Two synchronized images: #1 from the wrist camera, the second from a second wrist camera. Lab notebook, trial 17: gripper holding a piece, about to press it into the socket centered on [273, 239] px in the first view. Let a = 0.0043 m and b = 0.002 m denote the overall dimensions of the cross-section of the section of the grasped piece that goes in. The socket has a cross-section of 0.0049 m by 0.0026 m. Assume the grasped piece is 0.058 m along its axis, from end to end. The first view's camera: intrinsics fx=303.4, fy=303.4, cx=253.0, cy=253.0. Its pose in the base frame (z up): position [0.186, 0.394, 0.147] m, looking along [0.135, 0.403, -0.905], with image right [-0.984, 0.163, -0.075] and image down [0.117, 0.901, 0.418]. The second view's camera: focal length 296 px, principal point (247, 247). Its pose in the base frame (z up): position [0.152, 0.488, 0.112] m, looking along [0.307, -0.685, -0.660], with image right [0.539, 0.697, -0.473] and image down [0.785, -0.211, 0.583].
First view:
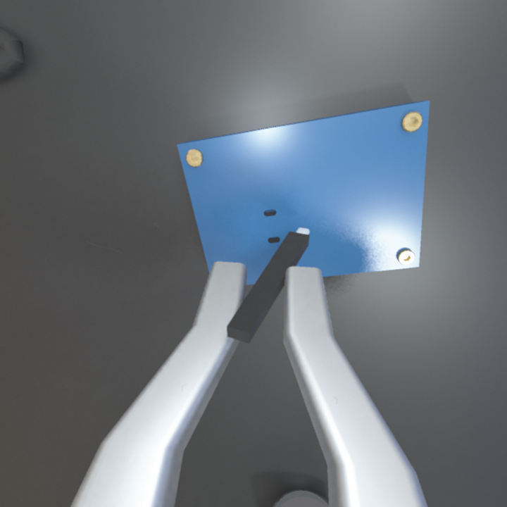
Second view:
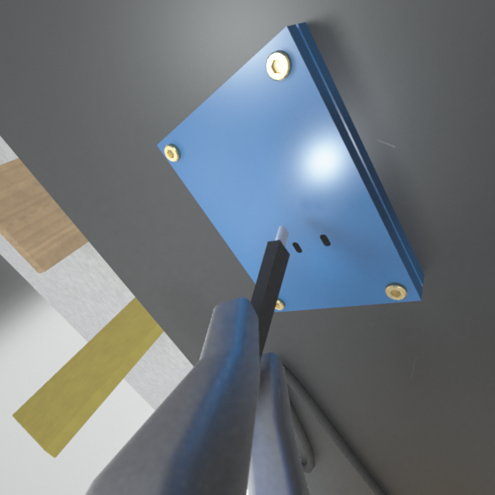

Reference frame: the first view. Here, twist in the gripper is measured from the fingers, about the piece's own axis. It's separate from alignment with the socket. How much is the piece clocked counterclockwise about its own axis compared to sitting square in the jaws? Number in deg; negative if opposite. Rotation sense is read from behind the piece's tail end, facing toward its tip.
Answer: +1
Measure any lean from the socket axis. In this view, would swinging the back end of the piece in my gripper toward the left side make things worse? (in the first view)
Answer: Yes
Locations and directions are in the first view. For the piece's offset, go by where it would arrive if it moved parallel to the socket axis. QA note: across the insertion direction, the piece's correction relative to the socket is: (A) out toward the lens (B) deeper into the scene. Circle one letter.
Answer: B
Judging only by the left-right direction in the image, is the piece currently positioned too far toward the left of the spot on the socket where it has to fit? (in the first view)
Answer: No
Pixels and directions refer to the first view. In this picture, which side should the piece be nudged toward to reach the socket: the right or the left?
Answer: It should be nudged toward the left.
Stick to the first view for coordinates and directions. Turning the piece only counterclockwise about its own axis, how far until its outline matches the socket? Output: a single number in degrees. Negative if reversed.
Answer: +12
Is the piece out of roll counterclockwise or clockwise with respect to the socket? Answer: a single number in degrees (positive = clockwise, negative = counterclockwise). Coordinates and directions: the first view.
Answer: +12
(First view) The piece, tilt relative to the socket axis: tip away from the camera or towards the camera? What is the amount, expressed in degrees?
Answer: towards, 1°
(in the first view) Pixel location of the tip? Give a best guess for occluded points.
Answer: (303, 230)
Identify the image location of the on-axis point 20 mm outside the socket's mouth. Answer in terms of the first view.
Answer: (273, 262)
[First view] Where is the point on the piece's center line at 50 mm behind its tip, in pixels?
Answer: (251, 313)
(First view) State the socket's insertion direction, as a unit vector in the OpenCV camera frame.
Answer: [0.07, -0.42, 0.91]
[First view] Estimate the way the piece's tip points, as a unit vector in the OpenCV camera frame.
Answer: [0.37, -0.44, 0.82]
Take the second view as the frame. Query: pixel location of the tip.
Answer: (284, 230)
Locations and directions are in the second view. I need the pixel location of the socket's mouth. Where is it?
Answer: (325, 240)
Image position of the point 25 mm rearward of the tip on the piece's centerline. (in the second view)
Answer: (263, 301)
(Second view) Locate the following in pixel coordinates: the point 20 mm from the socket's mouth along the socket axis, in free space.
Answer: (304, 280)
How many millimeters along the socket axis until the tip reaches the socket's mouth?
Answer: 8.5 mm
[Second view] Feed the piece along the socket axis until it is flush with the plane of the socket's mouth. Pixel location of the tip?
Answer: (294, 216)
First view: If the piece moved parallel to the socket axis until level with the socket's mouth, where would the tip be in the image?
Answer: (302, 223)
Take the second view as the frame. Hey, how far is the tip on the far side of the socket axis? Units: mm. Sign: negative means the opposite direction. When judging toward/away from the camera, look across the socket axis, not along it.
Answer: -2.2
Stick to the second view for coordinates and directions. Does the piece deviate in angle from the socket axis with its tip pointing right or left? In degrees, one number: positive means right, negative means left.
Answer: -15
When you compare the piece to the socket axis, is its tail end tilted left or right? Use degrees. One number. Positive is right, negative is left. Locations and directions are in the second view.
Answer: +15
